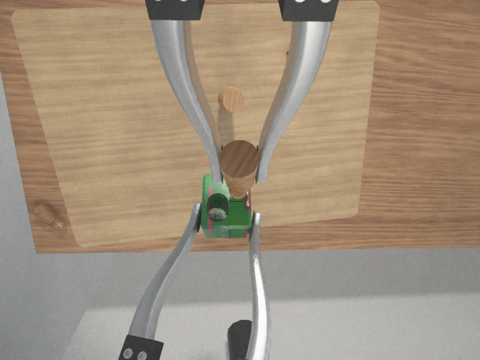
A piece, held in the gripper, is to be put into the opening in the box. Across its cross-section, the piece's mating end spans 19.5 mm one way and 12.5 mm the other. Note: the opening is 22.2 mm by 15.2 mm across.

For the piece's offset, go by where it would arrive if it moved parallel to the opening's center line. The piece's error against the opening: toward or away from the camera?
Away

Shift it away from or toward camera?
Toward

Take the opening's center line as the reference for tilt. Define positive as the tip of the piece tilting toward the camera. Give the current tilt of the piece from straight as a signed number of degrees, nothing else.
-8.5

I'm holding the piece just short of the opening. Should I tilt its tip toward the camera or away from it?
Toward the camera.

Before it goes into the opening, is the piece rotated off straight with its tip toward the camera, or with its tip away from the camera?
It's rotated with its tip away from the camera.

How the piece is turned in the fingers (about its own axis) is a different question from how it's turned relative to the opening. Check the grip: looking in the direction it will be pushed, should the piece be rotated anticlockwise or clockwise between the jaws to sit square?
It should be rotated anticlockwise between the jaws.

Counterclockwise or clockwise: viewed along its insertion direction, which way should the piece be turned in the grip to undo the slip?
It should be turned counterclockwise in the grip.

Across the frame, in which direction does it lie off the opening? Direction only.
right

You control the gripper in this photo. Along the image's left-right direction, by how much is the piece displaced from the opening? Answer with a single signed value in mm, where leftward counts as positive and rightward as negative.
-16 mm

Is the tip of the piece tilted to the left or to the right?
The tip is tilted to the right.

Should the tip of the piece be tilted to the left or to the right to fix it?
The tip should be tilted to the left.

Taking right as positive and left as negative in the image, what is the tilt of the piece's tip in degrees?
3.0°

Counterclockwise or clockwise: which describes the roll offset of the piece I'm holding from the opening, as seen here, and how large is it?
Clockwise, 29.3°.
